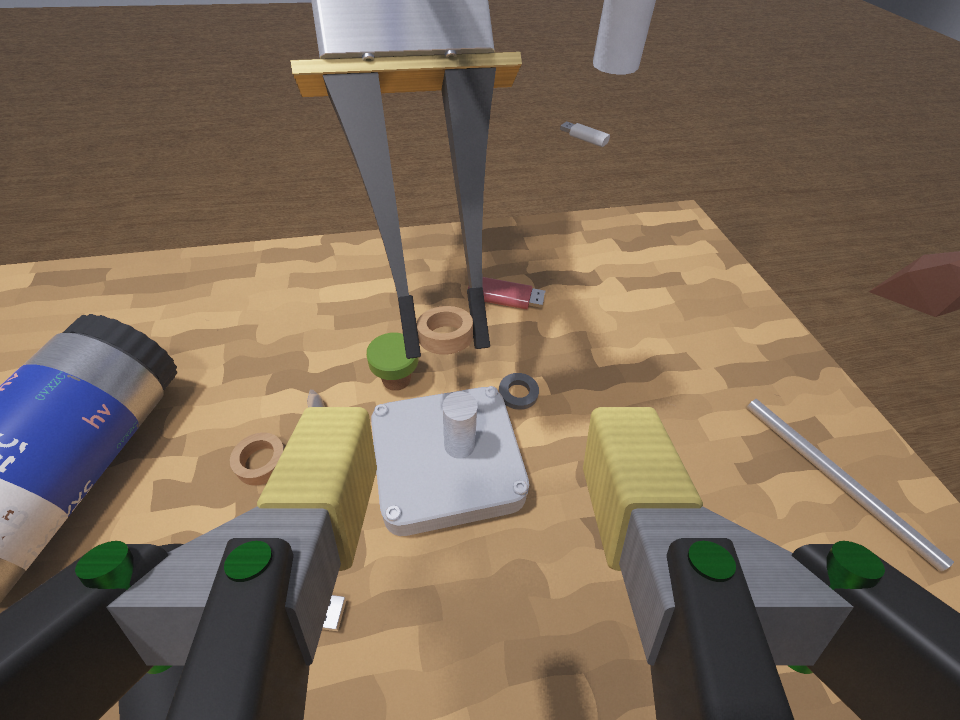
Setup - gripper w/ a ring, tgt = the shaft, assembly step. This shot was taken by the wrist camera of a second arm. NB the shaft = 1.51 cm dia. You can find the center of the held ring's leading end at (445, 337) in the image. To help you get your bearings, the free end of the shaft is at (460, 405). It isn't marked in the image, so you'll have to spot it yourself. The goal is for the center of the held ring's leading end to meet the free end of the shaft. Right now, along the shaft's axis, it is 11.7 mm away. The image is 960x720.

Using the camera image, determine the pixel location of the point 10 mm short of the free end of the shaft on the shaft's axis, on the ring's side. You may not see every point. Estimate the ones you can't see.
(460, 392)
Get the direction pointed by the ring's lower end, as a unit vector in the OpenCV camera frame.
[0.02, 0.75, 0.66]
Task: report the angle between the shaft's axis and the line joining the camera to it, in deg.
34
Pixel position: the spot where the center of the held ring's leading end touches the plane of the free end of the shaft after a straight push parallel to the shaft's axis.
(446, 353)
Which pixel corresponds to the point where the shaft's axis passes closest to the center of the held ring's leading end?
(460, 389)
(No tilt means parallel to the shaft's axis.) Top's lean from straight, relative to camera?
9° away from the camera.
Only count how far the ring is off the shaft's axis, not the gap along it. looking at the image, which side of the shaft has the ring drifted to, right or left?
left
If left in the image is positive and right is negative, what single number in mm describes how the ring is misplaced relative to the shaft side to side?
+5.9 mm
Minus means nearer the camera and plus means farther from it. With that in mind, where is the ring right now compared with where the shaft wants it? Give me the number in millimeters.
+29.4 mm
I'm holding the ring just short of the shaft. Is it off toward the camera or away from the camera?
It's off away from the camera.
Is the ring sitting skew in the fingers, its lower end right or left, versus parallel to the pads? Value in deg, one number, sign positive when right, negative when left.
1
